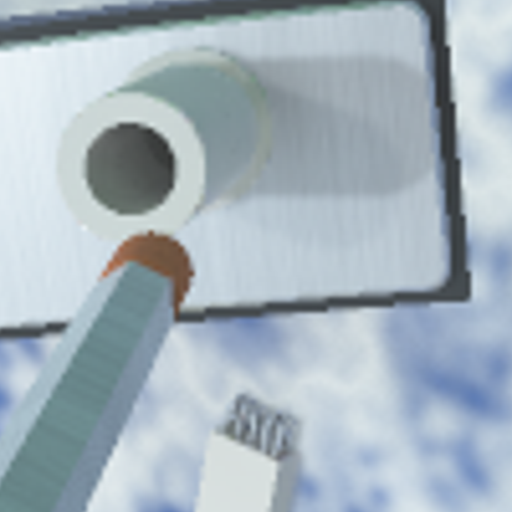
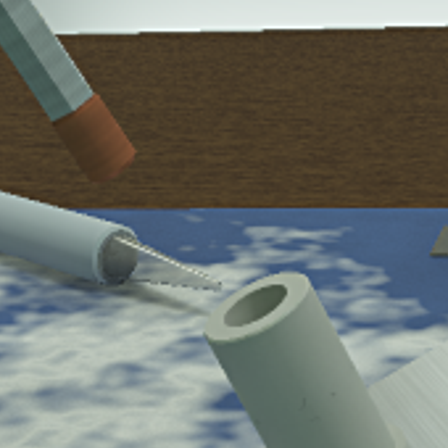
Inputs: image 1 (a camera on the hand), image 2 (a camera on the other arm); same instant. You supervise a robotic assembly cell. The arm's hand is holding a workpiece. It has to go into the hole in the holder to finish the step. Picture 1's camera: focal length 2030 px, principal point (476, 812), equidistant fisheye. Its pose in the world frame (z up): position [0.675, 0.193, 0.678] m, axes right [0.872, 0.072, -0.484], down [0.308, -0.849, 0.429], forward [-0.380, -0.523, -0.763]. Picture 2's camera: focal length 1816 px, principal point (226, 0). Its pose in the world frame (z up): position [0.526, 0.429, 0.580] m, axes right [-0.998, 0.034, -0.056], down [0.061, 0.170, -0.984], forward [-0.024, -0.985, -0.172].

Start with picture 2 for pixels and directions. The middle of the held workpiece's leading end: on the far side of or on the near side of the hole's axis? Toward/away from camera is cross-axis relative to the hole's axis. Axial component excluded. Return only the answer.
Far side
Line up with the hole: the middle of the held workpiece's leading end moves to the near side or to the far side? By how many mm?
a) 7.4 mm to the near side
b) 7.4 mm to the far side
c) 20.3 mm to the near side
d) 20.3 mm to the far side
a
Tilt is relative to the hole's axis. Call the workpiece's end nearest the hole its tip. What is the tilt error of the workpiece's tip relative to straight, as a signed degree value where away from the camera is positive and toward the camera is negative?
-4°
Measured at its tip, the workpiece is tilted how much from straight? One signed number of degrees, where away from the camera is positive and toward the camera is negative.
-4°
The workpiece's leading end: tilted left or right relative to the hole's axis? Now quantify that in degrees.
5° right
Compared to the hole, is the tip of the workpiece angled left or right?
Right.
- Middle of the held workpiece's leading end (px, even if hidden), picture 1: (153, 269)
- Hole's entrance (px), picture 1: (130, 169)
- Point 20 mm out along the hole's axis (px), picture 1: (89, 195)
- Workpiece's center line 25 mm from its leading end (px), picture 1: (117, 333)
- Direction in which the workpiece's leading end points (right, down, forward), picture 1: [0.00, -0.51, 0.86]
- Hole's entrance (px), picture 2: (255, 305)
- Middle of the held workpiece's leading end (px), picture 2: (115, 170)
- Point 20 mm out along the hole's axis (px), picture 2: (202, 208)
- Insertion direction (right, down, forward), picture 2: [0.45, 0.86, 0.24]
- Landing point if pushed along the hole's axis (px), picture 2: (198, 319)
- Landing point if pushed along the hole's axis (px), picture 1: (209, 219)
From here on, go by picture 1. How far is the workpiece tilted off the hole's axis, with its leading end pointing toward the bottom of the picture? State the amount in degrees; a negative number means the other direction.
-4
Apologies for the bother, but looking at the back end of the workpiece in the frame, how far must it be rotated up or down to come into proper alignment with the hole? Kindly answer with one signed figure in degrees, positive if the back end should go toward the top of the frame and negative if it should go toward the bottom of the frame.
+4°
